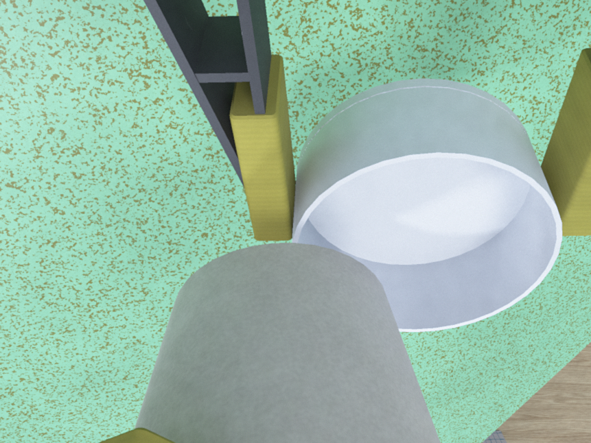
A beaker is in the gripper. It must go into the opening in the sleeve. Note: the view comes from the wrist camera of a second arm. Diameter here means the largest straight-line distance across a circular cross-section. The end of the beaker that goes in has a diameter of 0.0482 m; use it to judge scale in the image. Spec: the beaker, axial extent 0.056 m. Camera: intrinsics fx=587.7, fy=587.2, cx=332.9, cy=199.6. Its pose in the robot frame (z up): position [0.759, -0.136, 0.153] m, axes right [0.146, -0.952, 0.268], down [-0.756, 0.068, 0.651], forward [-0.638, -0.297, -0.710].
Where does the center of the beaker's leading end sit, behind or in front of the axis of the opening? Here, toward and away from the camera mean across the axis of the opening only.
behind
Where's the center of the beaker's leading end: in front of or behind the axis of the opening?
behind
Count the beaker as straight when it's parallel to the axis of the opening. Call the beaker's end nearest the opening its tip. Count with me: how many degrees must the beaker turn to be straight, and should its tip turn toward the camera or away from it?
1.8 degrees, toward the camera.
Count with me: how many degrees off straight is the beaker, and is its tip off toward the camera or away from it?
1.8 degrees, away from the camera.
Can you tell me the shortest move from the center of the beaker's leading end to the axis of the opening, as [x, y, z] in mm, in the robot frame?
[11.9, -30.3, 8.9]
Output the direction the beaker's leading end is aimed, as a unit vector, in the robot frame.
[0.01, -0.18, -0.98]
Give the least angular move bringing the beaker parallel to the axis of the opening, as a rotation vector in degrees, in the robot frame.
[-4, -3, 0]
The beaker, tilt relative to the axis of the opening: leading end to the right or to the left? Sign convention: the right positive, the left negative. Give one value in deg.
-4.8
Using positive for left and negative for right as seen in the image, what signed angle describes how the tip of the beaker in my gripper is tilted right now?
4.8°
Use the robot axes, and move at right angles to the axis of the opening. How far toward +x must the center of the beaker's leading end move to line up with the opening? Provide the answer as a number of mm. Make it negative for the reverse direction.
11.9
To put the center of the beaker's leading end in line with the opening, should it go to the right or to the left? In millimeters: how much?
33.2 mm right
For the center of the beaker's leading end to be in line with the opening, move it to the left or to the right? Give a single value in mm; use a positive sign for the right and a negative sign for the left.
33.2
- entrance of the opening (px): (424,256)
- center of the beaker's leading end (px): (282,316)
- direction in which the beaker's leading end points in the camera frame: [-0.09, -0.66, 0.75]
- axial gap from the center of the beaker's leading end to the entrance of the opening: 11.9 mm
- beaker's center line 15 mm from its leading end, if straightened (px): (278,376)
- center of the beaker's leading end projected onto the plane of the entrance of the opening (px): (285,276)
